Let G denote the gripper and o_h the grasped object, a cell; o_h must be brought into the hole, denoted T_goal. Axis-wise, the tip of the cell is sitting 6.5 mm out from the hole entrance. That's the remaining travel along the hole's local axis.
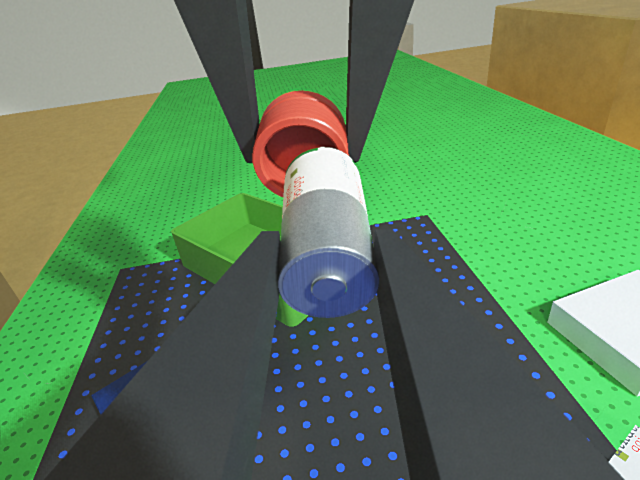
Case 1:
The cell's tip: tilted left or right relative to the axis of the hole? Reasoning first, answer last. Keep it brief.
Tip at (322, 181)
50 mm back along its center line: (328, 286)
If it were straight, that would be at (322, 288)
The difference has a component of 6.5 px right
At about 3.92 px/mm, that's 6.5 / 3.92 = 1.7 mm
Its rear end leans asin(1.7 / 50) = 2° that way, so its tip points left
Answer: left

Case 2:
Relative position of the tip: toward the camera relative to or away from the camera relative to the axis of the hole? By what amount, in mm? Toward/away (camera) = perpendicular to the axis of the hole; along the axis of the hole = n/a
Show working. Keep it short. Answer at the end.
Tip at (322, 181), hole at (300, 162)
Gap along the axis ≈ 6.5 mm
Pushed straight in, it lands at (322, 171)
Its miss has a component of 7.4 px away from the camera
Scale that way ≈ 2.44 px/mm
Offset = 7.4 / 2.44 = 3.0 mm
Answer: away, 3.0 mm

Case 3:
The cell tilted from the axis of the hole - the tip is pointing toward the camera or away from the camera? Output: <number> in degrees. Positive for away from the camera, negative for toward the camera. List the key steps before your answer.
Tip at (322, 181)
50 mm back along its center line: (328, 286)
If it were straight, that would be at (322, 288)
The difference has a component of 3.0 px toward the camera
At about 2.65 px/mm, that's 3.0 / 2.65 = 1.1 mm
Its rear end leans asin(1.1 / 50) = 1° that way, so its tip points away from the camera
Answer: 1

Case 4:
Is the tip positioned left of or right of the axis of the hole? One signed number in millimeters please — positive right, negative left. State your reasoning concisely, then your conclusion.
Tip at (322, 181), hole at (300, 162)
Gap along the axis ≈ 6.5 mm
Pushed straight in, it lands at (322, 171)
Its miss has a component of 21.9 px right
Scale that way ≈ 2.81 px/mm
Offset = 21.9 / 2.81 = 7.8 mm
Answer: 7.8

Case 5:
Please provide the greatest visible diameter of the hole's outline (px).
77 px

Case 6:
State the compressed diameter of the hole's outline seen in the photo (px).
67 px

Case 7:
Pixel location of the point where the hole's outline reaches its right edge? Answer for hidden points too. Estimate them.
(338, 164)

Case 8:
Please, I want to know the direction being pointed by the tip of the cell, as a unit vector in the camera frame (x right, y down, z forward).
[-0.03, -0.64, 0.76]

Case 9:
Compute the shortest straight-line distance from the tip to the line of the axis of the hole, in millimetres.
8.4 mm
